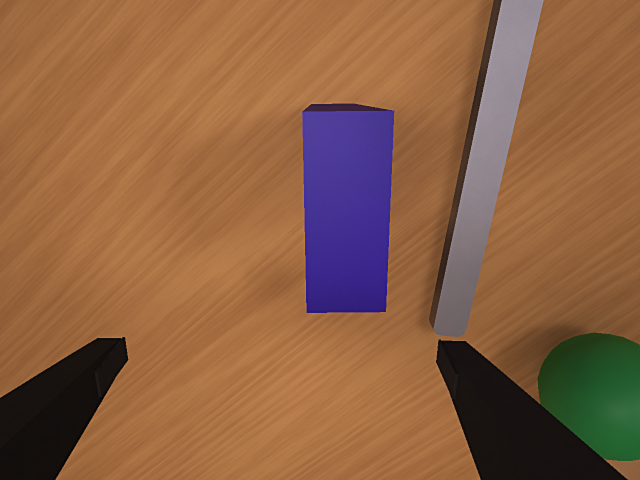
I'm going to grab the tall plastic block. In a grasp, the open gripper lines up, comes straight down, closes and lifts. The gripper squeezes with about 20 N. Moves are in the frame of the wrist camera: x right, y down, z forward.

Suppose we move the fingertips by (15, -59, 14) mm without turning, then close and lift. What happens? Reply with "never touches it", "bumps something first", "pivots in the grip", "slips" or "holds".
holds

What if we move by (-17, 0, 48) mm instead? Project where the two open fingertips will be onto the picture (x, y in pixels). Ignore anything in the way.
(137, 318) and (362, 320)

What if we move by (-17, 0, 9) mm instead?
(85, 341) and (375, 343)

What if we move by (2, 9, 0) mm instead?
(135, 381) and (445, 383)

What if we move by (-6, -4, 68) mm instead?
(181, 301) and (383, 302)
